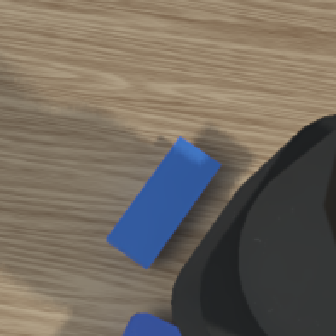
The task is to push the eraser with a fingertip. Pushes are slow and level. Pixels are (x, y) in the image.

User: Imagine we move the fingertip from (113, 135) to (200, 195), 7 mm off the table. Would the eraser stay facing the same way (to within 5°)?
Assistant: No
